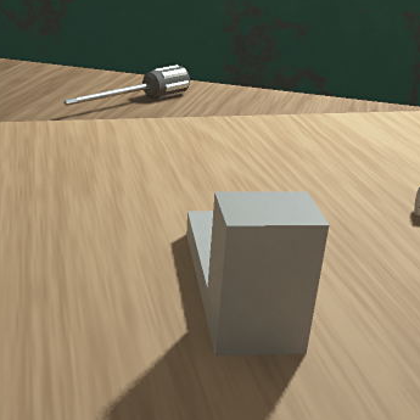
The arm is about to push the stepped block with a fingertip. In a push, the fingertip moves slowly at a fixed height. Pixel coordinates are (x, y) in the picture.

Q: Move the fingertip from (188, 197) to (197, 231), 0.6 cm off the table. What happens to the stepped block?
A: It slides along with almost no turn.
